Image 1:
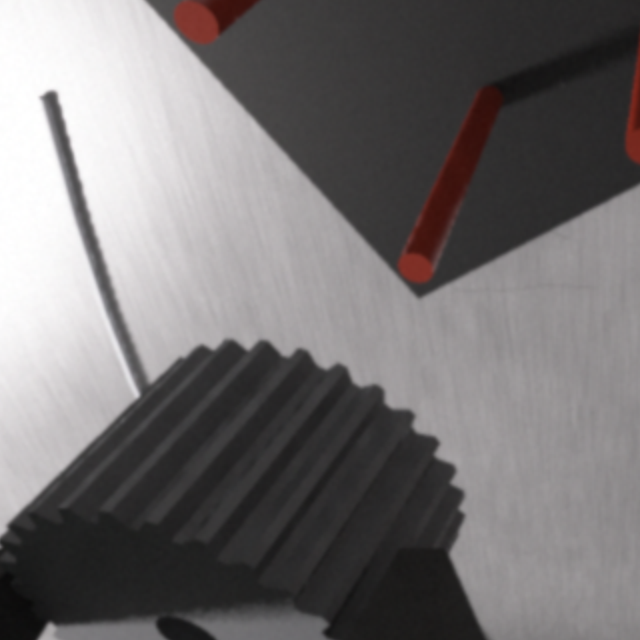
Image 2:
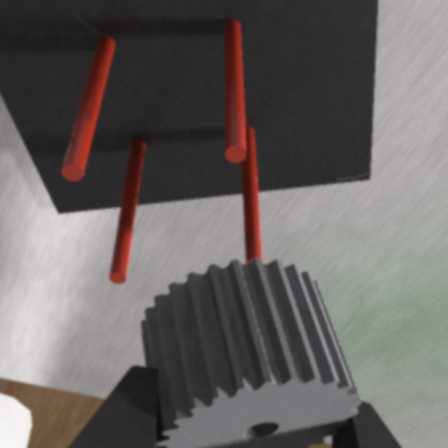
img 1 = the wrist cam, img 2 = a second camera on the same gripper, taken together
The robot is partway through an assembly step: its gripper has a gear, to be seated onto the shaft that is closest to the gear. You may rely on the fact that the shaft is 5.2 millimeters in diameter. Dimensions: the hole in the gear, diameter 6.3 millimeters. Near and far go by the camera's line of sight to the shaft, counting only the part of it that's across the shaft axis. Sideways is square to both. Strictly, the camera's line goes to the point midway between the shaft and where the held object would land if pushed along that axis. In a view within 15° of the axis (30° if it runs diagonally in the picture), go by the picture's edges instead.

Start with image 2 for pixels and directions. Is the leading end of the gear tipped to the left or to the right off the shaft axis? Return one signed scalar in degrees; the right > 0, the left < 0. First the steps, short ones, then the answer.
Leading end at [232, 316]
20 mm back along its center line: [256, 412]
If it were straight, that would be at [233, 411]
The difference has a component of 22.7 px to the right
At about 5.85 px/mm, that's 22.7 / 5.85 = 3.9 mm
Its tail end leans asin(3.9 / 20) = 11° that way, so its leading end points to the left
So: -11
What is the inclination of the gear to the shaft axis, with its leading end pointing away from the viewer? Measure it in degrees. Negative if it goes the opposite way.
-4
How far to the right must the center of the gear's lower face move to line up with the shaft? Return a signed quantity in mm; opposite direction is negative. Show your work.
Leading end at [232, 316], shaft at [235, 154]
Gap along the axis ≈ 46.4 mm
Pushed straight on, it lands at [229, 163]
Its miss has a component of 6.7 px to the left
Scale that way ≈ 4.08 px/mm
Offset = 6.7 / 4.08 = 1.6 mm
So: 1.6
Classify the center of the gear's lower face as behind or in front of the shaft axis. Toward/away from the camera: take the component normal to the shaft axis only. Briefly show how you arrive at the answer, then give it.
Image 2: leading end at [232, 316], shaft at [235, 154]
Image 1: leading end at [316, 464], shaft at [415, 268]
Let g be the gap along the axis, d the offset away from image 2's camera, and s the offset to the right in image 2
s ≈ -1.6 mm
In image 2 it looks 30.8 mm out along the axis: 0.61 g + 0.79 d + 0.01 s = 30.8
In image 1 it looks 24.8 mm out along the axis: 0.59 g - 0.49 d + 0.64 s = 24.8
Solving: g = 46.4 mm, d = 3.2 mm
So: behind
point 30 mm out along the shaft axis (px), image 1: [360, 393]
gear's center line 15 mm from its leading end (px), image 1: [239, 568]
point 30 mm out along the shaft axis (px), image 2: [238, 243]
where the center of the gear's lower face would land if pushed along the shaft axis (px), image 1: [413, 249]
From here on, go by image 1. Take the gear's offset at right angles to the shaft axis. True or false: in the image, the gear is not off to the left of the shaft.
False
